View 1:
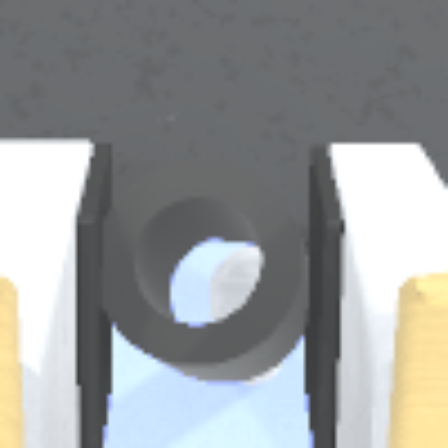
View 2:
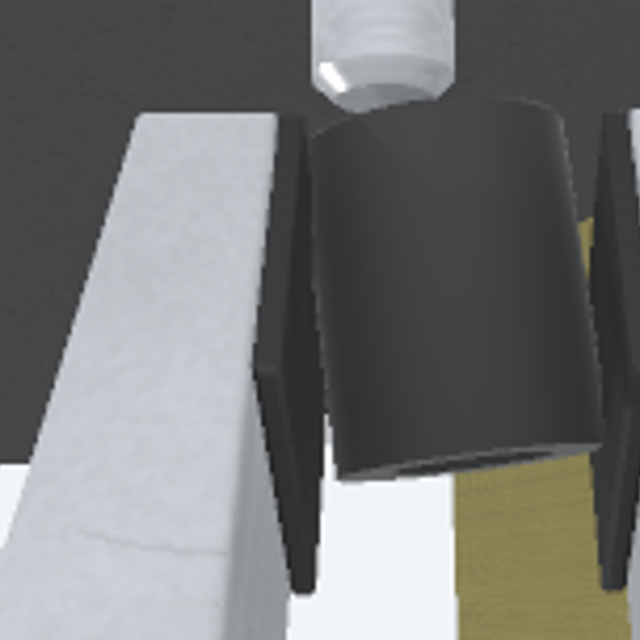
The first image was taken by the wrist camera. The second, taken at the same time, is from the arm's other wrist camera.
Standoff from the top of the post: 2.8 mm
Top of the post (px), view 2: (384, 99)

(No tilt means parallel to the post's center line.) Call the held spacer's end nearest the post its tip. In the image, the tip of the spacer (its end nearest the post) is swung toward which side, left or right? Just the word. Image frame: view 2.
left
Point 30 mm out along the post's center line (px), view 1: (260, 244)
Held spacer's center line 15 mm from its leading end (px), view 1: (206, 269)
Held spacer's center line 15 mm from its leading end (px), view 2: (461, 371)
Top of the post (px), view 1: (256, 291)
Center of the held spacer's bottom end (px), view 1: (225, 292)
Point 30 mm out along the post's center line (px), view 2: (394, 579)
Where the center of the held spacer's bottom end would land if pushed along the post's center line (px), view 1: (225, 295)
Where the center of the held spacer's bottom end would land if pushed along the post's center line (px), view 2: (430, 96)

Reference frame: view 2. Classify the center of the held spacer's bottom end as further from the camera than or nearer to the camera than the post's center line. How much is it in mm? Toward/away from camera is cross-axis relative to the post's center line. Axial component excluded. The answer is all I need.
0.5 mm nearer
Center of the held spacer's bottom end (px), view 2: (431, 138)

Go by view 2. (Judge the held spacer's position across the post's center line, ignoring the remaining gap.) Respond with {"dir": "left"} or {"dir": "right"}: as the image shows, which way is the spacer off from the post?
{"dir": "right"}

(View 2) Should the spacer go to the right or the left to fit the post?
It should go to the left.

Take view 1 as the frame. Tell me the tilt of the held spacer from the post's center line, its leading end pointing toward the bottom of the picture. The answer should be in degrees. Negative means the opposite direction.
0.3
